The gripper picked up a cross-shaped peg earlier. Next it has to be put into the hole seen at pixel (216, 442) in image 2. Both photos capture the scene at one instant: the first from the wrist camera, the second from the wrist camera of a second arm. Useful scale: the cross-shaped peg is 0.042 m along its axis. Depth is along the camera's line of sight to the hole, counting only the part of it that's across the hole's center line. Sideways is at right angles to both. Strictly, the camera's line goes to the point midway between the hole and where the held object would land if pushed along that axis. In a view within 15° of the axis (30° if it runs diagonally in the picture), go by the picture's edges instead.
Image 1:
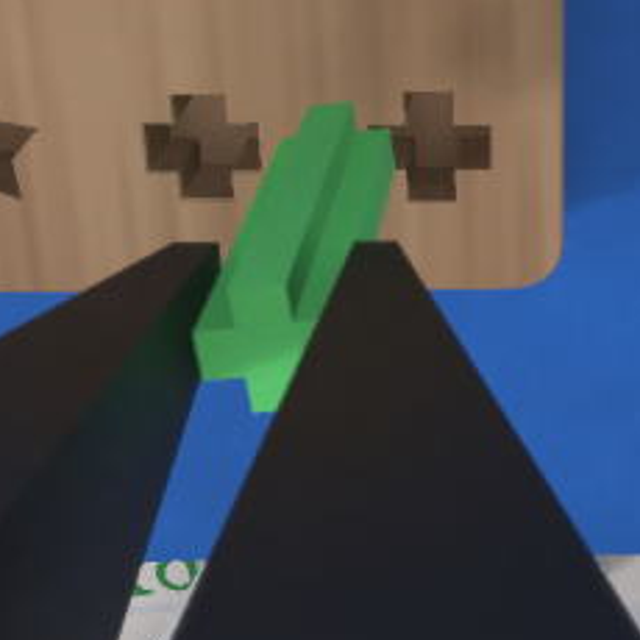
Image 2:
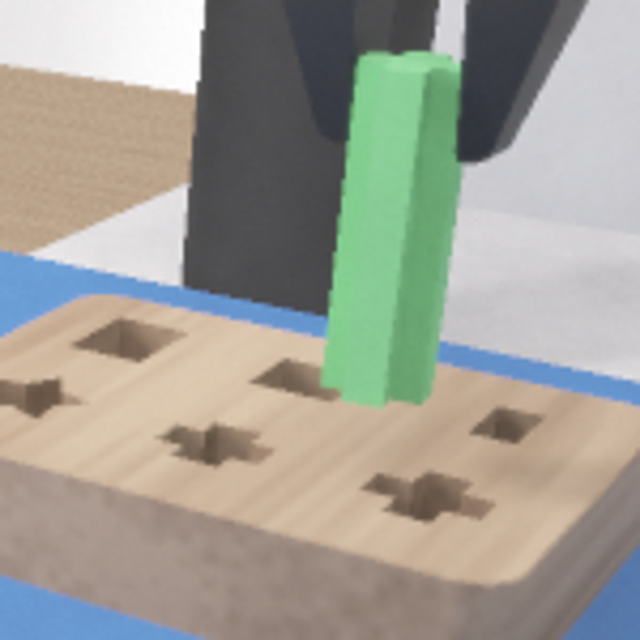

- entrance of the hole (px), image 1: [202, 148]
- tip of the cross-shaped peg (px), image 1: [338, 152]
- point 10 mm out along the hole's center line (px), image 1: [182, 183]
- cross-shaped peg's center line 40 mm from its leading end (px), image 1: [274, 335]
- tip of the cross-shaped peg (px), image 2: [376, 389]
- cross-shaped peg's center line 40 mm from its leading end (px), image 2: [415, 81]
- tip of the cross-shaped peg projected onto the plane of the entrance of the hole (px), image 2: [366, 466]
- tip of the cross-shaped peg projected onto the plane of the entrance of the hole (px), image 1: [352, 116]
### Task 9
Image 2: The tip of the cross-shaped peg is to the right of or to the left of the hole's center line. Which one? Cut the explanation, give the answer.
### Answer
right
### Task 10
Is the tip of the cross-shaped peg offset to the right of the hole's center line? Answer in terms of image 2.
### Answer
yes
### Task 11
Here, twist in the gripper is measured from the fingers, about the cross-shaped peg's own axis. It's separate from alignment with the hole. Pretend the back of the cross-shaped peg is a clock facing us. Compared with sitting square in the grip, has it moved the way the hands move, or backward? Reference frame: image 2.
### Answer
It has moved backward, 6°.
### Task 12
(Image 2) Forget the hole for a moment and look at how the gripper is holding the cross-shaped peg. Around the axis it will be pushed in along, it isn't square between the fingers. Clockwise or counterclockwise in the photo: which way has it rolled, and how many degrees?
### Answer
counterclockwise, 6 degrees
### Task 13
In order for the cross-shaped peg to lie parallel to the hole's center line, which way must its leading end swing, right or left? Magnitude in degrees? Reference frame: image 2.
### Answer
0°
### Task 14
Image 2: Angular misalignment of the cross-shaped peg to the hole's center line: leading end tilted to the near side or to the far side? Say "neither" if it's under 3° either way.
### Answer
neither
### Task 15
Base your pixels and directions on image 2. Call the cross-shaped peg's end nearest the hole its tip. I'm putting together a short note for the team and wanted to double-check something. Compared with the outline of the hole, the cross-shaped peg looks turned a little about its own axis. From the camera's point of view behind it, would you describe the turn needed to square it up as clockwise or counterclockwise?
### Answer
Clockwise
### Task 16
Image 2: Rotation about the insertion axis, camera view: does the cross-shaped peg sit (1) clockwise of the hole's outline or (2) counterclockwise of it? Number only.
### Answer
2
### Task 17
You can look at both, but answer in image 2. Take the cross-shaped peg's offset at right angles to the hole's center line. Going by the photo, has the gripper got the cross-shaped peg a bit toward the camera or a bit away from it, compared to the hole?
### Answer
A bit toward the camera, 3.1 mm.
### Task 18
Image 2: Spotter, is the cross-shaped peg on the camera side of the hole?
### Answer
Yes
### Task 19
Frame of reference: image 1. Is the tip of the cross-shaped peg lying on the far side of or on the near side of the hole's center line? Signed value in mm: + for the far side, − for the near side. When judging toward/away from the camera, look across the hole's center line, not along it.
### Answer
-12.5
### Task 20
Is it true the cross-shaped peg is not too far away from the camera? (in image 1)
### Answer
Yes
